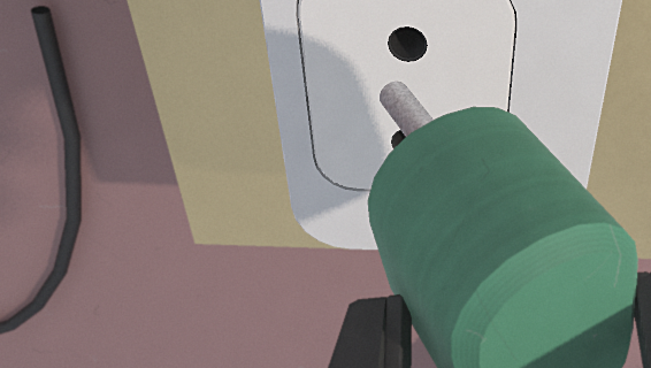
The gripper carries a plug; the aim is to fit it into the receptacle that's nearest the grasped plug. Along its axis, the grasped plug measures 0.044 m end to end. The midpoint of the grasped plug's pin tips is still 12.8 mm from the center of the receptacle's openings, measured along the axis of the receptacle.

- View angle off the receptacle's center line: 33.5°
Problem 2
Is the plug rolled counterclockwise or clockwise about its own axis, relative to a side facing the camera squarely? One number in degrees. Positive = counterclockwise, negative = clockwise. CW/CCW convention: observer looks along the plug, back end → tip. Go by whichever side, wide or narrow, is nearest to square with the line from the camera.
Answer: -17.5
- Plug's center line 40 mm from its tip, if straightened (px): (379, 355)
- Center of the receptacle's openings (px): (408, 96)
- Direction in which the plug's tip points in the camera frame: [-0.47, -0.61, 0.63]
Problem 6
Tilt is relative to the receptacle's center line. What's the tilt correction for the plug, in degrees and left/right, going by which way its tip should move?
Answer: 27.5° right
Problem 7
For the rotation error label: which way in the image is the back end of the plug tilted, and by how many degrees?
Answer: Right, 27.5°
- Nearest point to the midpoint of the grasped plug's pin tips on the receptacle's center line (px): (402, 142)
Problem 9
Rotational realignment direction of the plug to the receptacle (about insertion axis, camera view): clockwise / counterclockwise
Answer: clockwise
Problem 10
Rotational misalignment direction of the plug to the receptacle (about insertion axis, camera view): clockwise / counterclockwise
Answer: counterclockwise
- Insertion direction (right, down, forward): [-0.01, -0.67, 0.74]
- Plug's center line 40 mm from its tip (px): (541, 327)
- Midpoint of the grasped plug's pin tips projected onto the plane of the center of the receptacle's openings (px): (409, 96)
